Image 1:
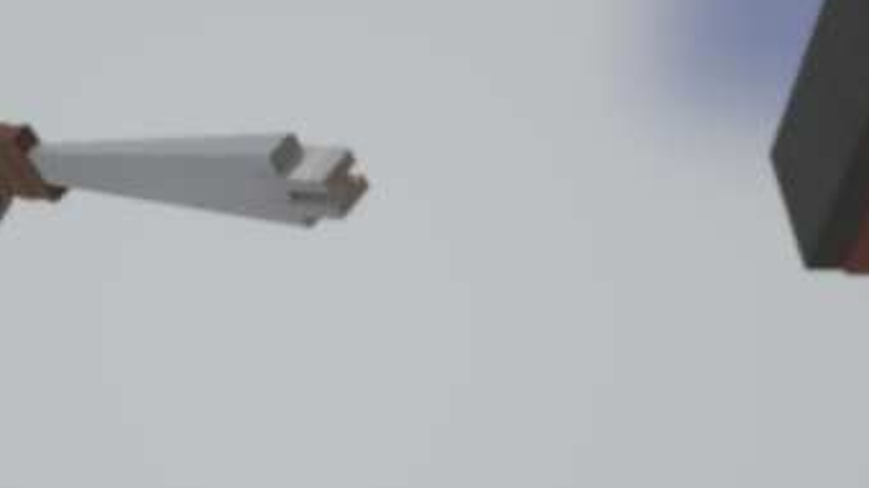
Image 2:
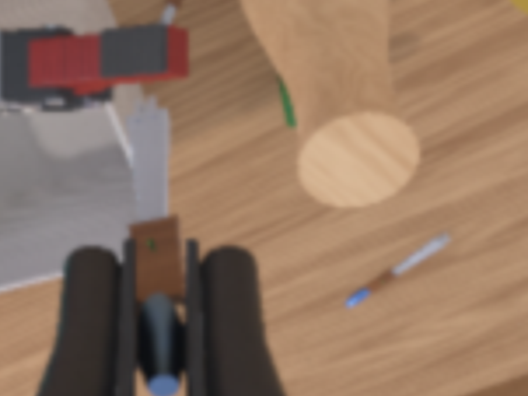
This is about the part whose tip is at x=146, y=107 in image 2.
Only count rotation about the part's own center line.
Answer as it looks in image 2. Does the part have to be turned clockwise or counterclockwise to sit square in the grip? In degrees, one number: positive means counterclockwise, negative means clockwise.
-13
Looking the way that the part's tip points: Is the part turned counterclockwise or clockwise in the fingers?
counterclockwise
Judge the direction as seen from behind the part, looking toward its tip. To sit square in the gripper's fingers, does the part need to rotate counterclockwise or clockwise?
clockwise
